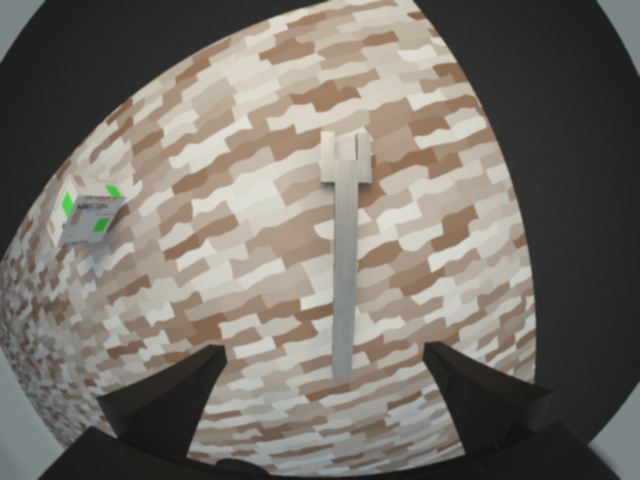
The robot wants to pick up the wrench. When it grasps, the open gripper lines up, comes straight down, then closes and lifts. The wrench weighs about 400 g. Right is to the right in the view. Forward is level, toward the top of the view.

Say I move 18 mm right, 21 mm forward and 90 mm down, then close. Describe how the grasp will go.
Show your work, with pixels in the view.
Open fingertips: (281, 279) and (407, 276)
Their height above the table: 6 mm
Way in: clear.
The fingers overlap it by 5 mm from their tips.
Width at the pads: 18 mm
Once gripped, the pads press on it head-on.
Weight: about 400 g
Center of mass: (345, 253), 22 mm horizontally from the middle of where it's gripped
The pads can hold that.
Answer: It's held firmly, and lifts cleanly.
